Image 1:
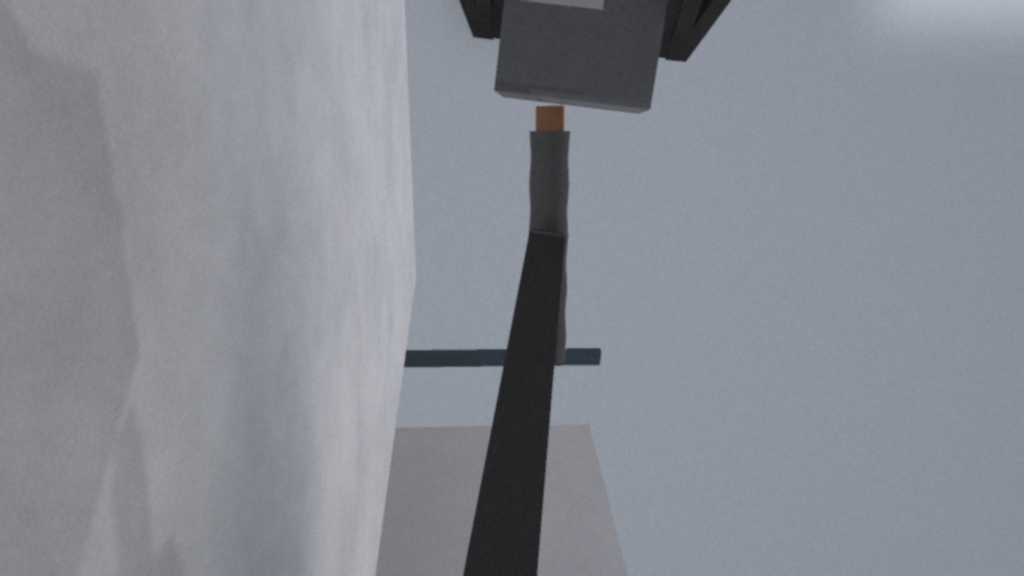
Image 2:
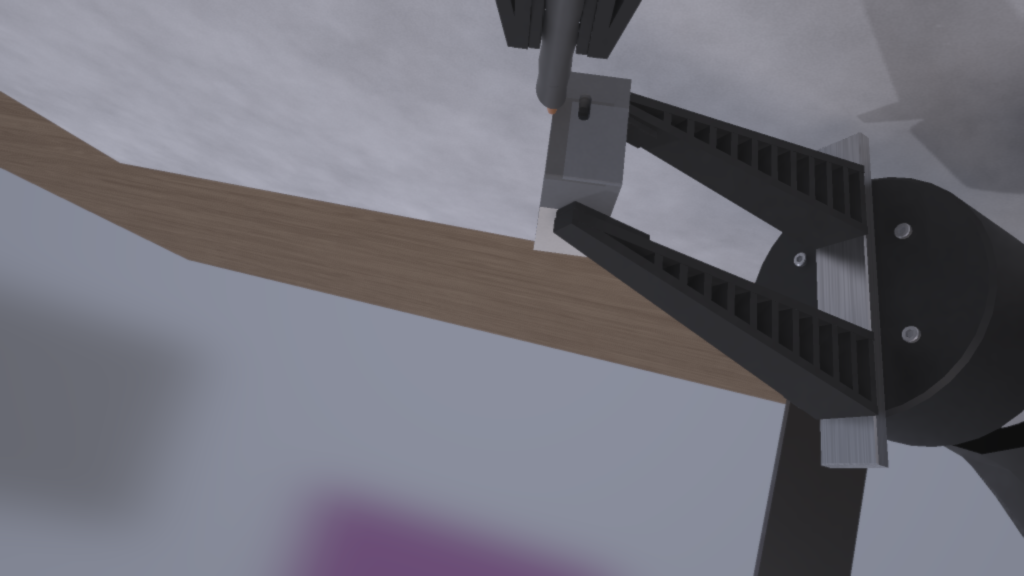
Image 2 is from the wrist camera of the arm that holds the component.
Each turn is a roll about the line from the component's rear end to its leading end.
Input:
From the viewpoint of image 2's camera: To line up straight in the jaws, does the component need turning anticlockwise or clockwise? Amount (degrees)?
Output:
22 degrees clockwise
